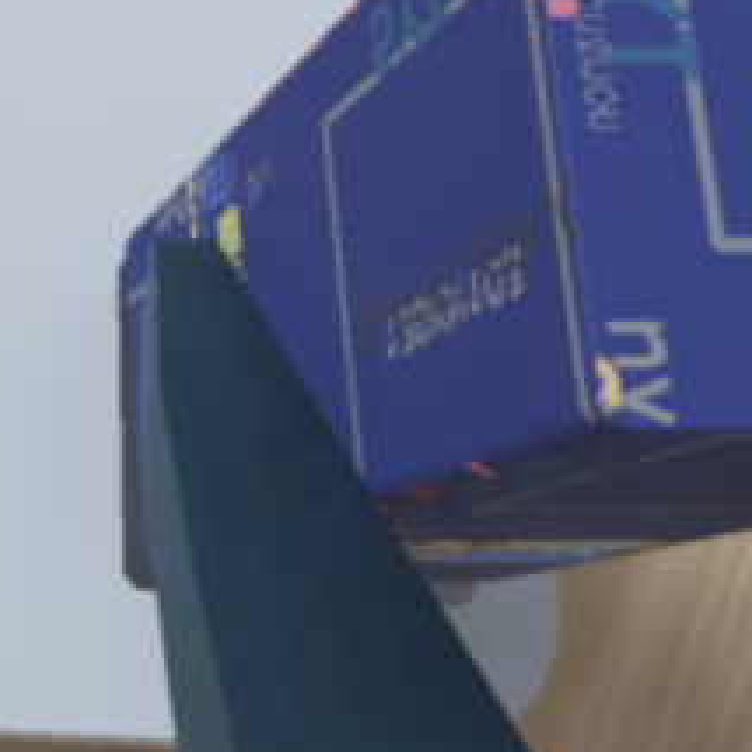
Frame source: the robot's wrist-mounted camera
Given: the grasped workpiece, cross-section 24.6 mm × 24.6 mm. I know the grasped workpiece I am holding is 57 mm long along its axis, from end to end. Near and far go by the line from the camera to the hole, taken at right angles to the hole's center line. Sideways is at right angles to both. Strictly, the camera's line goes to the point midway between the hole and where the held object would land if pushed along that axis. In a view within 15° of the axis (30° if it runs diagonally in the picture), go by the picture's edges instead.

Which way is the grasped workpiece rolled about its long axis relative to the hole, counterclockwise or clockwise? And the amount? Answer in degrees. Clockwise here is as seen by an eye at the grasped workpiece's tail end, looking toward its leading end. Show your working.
Across its leading end, its midline runs from [295, 231] to [329, 581]
Matched to the hole, that would run from [304, 232] to [320, 581]
So it's rolled about 3° counterclockwise
Answer: 3° counterclockwise
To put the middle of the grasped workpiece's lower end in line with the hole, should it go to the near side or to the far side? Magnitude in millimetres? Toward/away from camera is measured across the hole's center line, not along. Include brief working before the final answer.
Leading end at [312, 402], hole at [292, 425]
Gap along the axis ≈ 7.2 mm
Pushed straight in, it lands at [274, 421]
Its miss has a component of 13.5 px to the near side
Scale that way ≈ 13.14 px/mm
Offset = 13.5 / 13.14 = 1.0 mm
Answer: 1.0 mm to the far side
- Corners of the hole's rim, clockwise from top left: [116, 251], [454, 268], [477, 608], [122, 590]
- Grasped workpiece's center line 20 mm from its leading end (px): [443, 335]
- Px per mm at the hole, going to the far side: 13.1
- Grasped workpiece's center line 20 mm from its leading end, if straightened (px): [443, 335]
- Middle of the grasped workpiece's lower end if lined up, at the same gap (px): [331, 406]
